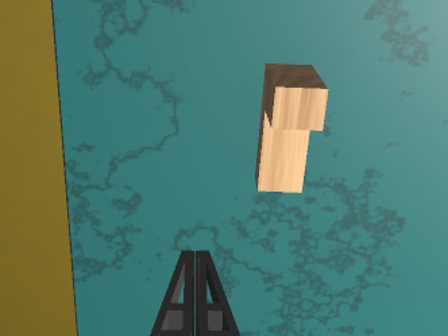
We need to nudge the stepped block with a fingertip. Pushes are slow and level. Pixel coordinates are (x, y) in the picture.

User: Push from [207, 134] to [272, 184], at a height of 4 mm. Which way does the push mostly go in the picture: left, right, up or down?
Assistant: right

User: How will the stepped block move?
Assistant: It slides, and turns counterclockwise by about 15° (seen from above).
